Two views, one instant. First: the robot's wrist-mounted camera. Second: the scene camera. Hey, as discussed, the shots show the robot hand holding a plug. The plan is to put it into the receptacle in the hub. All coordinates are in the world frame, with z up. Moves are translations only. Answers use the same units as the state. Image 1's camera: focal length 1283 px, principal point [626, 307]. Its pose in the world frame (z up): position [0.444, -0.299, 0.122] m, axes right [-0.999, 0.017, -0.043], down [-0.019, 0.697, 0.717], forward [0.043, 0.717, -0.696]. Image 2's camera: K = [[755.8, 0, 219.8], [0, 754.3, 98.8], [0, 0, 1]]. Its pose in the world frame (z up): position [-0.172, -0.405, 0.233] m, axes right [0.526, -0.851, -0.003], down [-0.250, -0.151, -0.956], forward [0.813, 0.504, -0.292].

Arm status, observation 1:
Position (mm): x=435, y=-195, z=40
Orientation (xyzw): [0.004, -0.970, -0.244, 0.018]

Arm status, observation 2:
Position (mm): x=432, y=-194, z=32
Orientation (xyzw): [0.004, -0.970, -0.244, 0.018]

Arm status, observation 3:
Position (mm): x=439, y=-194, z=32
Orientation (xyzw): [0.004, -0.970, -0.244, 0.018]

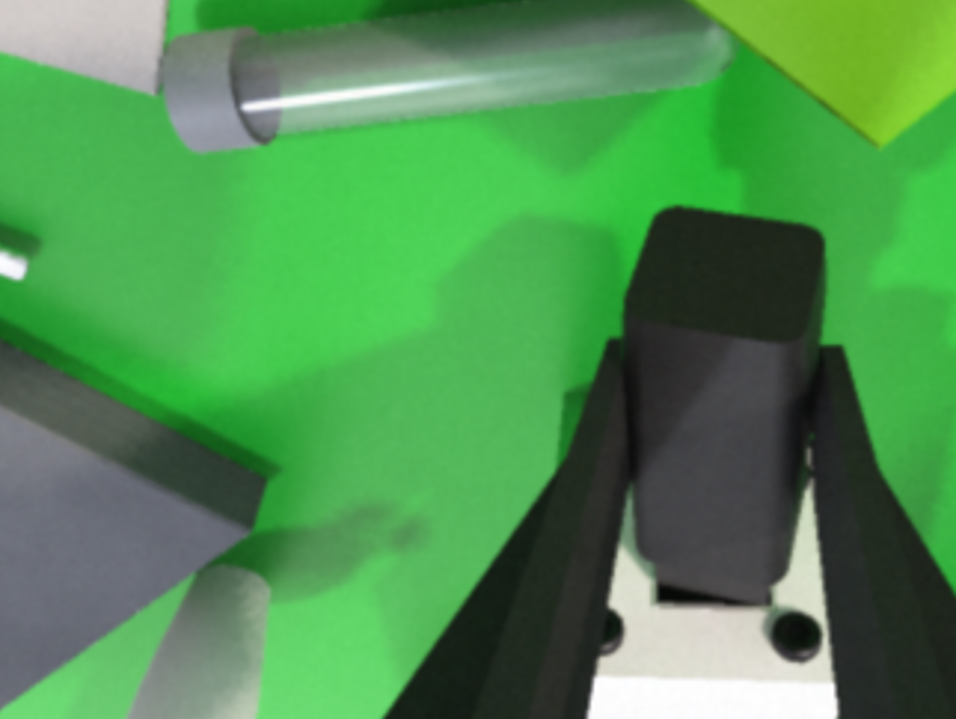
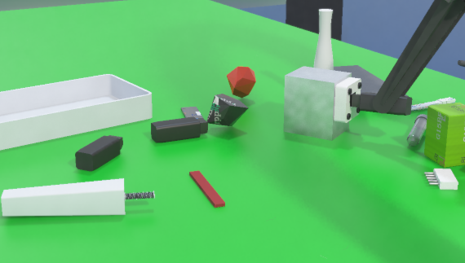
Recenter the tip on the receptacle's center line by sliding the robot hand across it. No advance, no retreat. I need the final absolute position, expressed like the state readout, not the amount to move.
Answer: x=440, y=-194, z=32
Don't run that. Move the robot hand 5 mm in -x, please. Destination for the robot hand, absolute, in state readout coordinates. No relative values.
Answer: x=434, y=-194, z=32
